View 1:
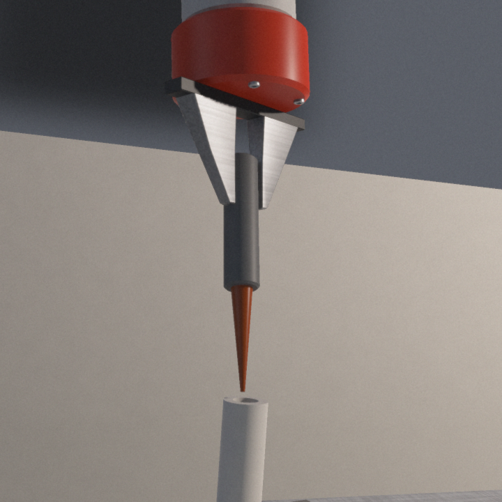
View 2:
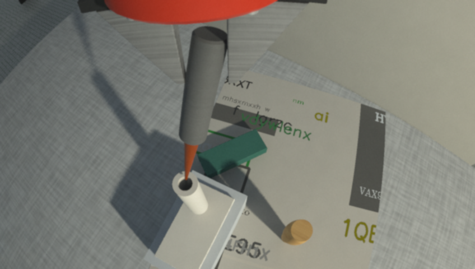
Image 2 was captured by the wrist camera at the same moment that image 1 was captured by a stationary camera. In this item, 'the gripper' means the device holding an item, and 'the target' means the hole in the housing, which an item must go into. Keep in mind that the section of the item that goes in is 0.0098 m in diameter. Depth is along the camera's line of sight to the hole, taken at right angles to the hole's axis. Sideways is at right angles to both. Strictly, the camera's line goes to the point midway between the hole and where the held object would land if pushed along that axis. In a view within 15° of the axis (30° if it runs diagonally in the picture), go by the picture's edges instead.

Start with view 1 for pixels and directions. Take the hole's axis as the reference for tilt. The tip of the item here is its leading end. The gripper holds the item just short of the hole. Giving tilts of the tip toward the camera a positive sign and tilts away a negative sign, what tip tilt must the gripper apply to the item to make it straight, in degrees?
-20°
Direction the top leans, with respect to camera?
Away from the camera.
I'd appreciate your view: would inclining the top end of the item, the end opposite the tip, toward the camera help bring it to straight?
Yes
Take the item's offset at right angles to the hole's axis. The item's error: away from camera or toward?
Away from the camera.
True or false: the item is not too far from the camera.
False
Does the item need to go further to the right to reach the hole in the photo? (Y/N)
Y
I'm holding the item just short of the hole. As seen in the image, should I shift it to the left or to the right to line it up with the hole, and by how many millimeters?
To the right, 2 mm
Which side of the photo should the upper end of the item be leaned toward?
The right.
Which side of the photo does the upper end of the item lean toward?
The left.
